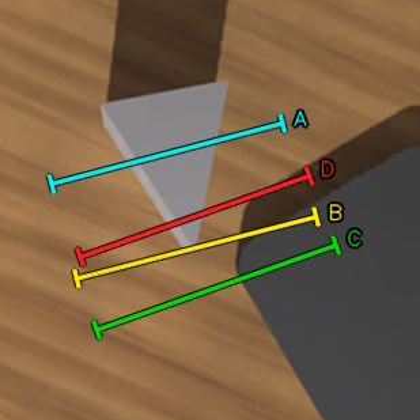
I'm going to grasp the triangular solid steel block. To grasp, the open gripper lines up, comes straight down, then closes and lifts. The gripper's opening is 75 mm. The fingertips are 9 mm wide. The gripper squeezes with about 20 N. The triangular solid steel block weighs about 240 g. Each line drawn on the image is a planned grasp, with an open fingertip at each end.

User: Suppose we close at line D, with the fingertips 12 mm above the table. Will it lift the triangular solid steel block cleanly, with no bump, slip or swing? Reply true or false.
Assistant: true
